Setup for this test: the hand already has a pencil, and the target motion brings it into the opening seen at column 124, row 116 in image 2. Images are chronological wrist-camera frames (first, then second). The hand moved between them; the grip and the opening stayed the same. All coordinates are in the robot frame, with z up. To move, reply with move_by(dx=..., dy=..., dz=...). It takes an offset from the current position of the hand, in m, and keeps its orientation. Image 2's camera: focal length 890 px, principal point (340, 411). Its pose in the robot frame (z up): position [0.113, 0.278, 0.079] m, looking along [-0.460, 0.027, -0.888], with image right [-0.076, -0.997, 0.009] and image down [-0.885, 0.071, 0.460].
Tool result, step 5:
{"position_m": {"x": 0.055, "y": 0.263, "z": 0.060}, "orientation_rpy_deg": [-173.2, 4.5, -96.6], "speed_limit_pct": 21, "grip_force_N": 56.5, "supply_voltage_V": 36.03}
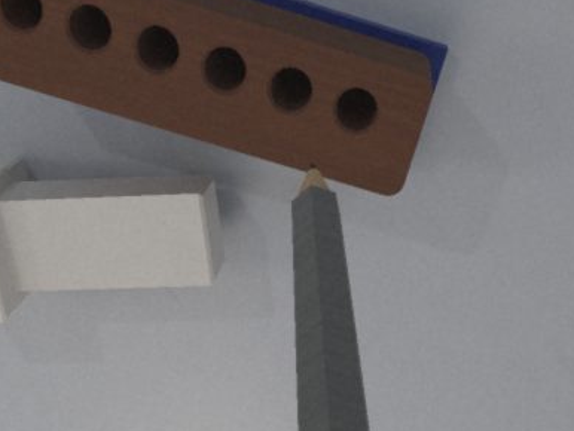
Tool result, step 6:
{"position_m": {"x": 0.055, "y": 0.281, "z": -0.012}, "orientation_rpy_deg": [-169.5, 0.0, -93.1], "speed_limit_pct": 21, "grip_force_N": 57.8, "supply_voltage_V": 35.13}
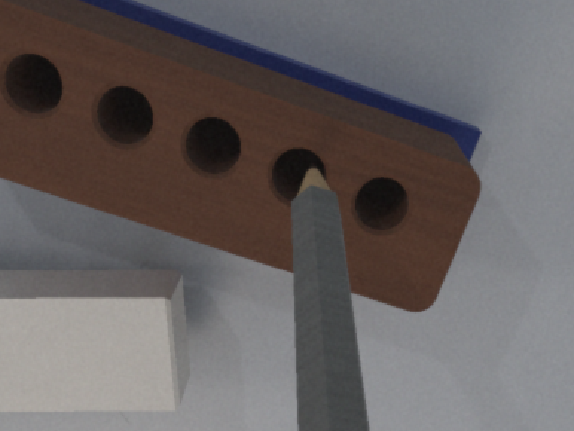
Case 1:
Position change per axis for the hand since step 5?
{"x": 0.000, "y": 0.018, "z": -0.072}
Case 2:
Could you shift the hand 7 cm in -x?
move_by(dx=-0.070, dy=0.000, dz=0.000)
